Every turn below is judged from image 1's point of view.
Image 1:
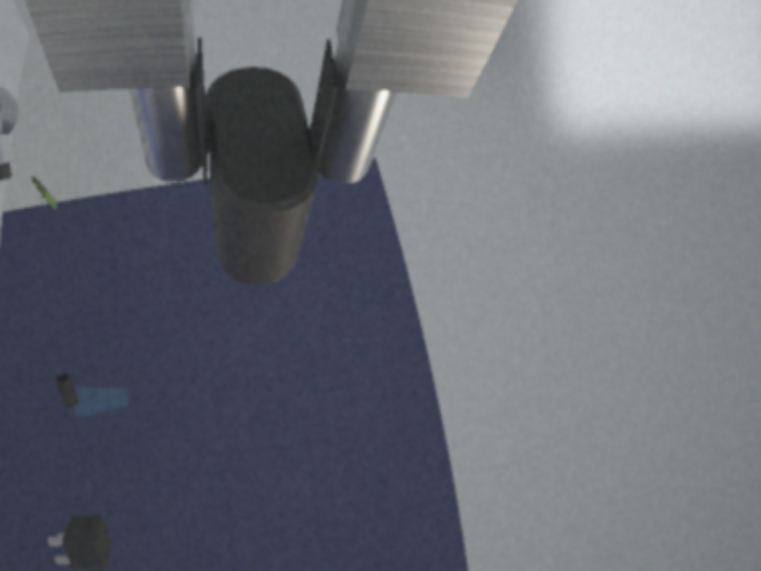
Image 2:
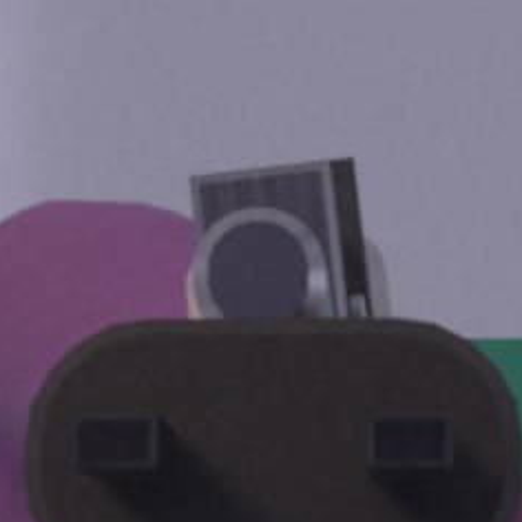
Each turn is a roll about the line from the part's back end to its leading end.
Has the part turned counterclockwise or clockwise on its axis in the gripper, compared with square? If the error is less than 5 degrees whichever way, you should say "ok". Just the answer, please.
counterclockwise
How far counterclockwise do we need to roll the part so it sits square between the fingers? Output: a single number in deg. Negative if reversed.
-7
